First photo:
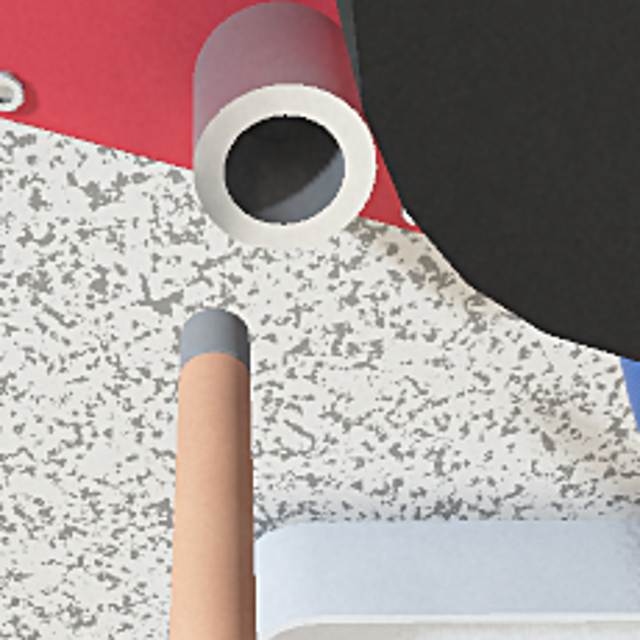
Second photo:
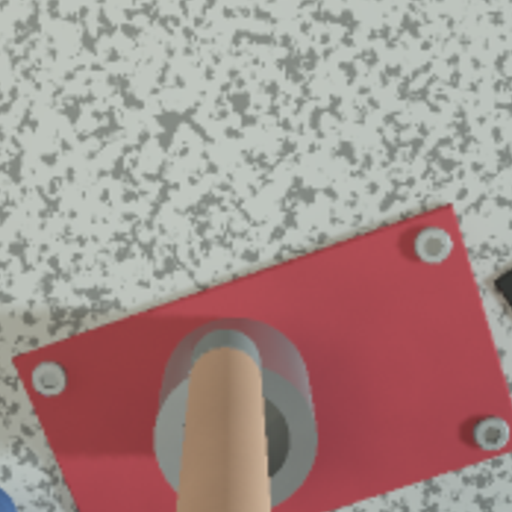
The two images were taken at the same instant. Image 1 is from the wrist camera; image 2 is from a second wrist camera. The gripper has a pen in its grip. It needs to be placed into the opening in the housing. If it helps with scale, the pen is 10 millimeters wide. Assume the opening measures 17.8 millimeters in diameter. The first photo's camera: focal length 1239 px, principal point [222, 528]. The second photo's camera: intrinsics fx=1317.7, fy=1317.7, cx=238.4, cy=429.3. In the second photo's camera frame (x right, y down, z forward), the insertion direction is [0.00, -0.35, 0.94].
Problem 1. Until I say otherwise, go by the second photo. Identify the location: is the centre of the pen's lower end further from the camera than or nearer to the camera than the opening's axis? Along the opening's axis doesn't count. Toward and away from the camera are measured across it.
nearer
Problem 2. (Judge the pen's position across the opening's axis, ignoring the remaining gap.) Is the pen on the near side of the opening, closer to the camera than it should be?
Yes
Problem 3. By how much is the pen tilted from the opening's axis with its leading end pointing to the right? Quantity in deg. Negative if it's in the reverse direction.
0
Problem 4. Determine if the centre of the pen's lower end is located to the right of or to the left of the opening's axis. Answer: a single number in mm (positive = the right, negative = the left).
-2
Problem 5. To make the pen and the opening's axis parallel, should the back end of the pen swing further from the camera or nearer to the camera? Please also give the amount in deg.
further, 1°
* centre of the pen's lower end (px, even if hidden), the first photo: [215, 332]
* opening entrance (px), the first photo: [284, 171]
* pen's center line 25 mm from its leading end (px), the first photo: [214, 449]
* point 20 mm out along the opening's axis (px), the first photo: [291, 248]
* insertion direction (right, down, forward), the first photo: [-0.02, -0.72, 0.70]
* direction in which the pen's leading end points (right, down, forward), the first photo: [0.00, -0.73, 0.69]
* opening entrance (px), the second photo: [235, 440]
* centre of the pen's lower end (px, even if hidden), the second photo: [225, 360]
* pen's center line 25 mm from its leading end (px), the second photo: [224, 414]
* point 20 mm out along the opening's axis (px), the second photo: [235, 488]
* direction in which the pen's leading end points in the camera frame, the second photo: [-0.01, -0.33, 0.94]
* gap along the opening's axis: 17 mm
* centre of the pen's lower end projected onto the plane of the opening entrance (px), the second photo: [226, 328]
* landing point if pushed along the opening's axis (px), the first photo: [213, 265]
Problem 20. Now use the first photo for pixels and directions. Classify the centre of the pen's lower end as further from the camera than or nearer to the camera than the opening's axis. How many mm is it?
further, 15 mm
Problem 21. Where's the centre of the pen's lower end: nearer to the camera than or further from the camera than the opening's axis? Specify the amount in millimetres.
further, 15 mm
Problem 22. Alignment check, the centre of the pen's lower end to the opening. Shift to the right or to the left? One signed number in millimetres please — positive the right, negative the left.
11
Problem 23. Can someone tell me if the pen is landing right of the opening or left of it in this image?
It's landing left of it.
